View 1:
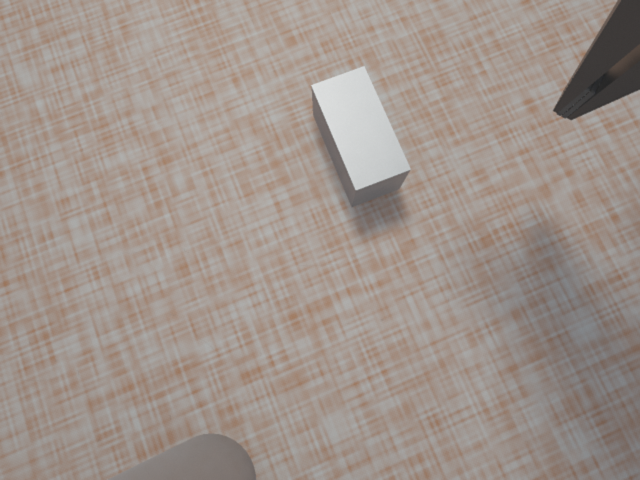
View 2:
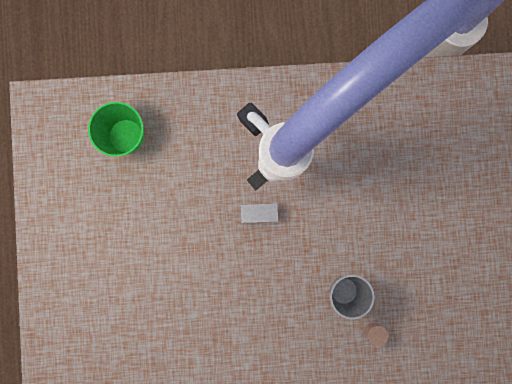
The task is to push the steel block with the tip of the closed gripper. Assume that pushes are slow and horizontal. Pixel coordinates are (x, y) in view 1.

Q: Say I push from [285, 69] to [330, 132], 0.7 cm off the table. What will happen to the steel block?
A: It slides, and turns counterclockwise by about 15° (seen from above).
